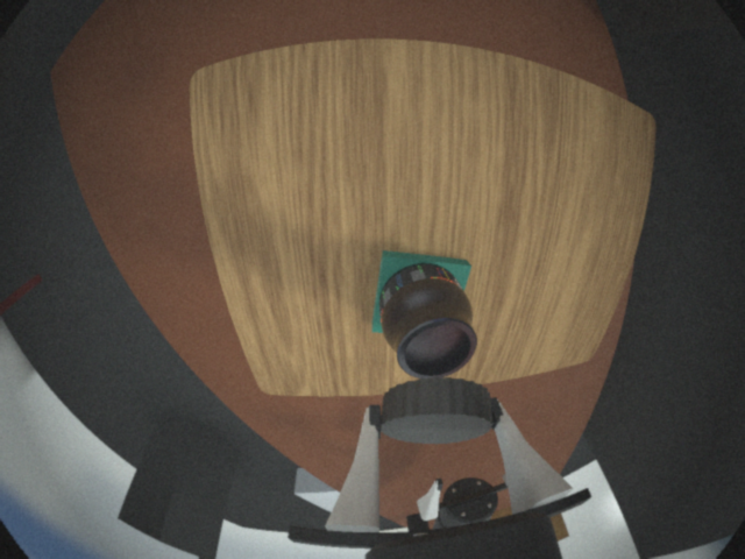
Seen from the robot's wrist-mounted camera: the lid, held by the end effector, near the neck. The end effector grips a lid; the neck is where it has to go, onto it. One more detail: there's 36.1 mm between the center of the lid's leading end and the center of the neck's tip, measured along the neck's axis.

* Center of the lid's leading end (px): (436, 400)
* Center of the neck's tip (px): (438, 352)
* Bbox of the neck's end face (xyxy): [398, 320, 476, 379]
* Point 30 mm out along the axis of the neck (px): (450, 389)
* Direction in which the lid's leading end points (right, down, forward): [0.12, -0.68, 0.72]
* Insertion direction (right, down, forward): [-0.04, -0.47, 0.88]
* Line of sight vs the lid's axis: 68.0°
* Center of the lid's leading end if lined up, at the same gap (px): (452, 397)
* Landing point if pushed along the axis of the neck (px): (424, 355)
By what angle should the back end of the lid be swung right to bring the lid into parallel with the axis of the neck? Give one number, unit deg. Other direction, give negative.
13.6
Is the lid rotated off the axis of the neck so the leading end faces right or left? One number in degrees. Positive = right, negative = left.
13.6
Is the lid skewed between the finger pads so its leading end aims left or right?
Right
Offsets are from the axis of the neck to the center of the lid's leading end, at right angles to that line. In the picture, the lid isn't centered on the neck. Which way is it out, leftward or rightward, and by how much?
Leftward, 8.8 mm
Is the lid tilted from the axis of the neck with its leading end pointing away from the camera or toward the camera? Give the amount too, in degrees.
Toward, 11.7°
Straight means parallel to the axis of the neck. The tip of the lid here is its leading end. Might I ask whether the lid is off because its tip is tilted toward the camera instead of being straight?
Yes
